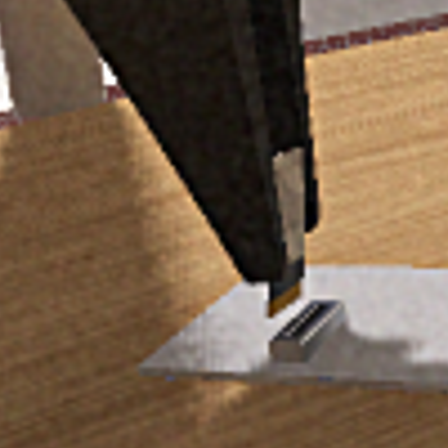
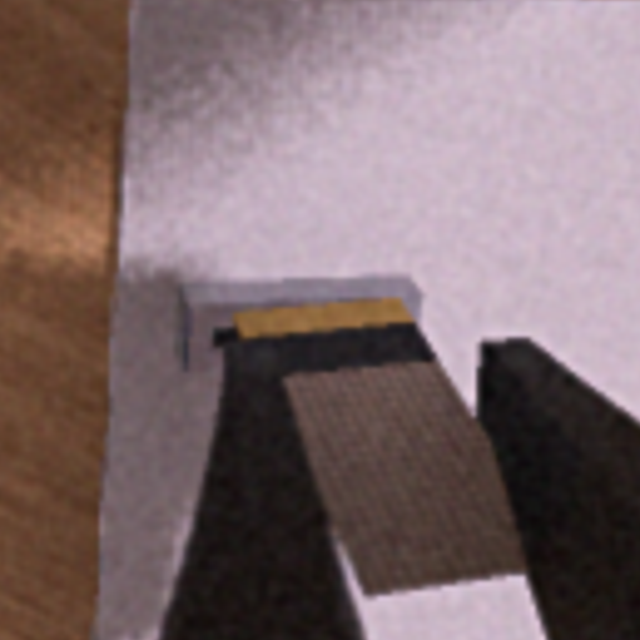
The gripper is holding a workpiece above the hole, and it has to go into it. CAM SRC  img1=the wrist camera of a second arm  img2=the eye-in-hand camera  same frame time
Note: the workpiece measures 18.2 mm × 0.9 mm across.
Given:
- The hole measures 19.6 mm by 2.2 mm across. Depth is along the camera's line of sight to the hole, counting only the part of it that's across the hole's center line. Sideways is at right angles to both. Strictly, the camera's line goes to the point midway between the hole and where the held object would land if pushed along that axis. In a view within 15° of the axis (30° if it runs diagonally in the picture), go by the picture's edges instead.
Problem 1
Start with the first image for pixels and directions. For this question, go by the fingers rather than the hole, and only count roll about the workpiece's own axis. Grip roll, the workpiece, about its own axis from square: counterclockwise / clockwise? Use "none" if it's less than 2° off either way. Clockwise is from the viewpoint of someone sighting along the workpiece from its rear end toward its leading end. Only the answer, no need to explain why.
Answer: Clockwise
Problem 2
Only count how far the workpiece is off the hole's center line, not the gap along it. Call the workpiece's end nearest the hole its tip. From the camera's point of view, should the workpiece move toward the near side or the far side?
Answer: Toward the near side.
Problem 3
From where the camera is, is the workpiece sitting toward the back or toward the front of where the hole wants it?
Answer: back
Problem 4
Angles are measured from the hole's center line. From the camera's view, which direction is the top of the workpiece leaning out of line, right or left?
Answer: Right
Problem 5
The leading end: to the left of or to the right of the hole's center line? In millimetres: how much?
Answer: 5 mm left
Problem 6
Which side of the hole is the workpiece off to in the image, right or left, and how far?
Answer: Left, 5 mm
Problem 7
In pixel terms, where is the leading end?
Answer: (285, 307)
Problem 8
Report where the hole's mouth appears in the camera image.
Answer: (307, 319)
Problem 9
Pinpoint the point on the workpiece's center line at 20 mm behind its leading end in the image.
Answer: (288, 222)
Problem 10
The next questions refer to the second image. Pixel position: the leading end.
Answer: (316, 308)
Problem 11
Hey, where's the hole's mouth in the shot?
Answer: (304, 336)
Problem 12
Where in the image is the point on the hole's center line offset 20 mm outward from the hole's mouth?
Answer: (363, 447)
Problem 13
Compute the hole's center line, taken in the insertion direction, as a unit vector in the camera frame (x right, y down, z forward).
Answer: [-0.20, -0.41, 0.89]
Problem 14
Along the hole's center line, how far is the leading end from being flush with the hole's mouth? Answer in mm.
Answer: 3 mm
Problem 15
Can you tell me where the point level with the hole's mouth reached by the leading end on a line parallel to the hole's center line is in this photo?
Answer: (309, 294)
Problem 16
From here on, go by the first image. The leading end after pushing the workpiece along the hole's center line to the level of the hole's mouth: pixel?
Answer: (287, 318)
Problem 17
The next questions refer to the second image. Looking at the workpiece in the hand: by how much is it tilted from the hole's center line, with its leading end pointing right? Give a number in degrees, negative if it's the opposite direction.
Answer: 0
